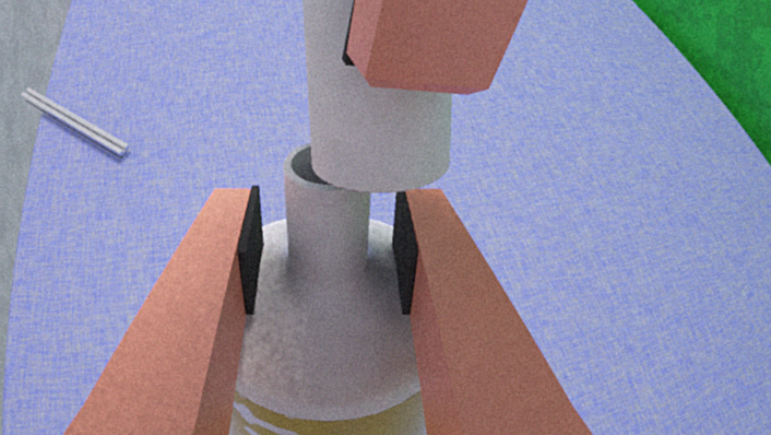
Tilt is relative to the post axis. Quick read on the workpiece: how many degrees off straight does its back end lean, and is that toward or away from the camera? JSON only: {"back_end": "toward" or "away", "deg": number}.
{"back_end": "away", "deg": 10}

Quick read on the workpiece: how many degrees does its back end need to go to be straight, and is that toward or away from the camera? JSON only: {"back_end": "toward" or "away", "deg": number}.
{"back_end": "toward", "deg": 10}

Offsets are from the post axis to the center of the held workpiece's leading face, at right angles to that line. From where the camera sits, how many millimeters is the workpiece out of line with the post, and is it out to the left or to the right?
7.1 mm, to the right

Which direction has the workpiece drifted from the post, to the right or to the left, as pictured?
It has drifted to the right.

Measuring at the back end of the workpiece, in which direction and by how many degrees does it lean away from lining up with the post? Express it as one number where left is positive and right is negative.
+3°

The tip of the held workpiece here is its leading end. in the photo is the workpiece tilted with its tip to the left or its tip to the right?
right

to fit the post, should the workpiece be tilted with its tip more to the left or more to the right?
left

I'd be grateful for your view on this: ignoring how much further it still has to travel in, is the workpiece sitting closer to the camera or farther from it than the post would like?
closer

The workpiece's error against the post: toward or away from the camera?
Toward

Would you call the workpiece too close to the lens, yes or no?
Yes
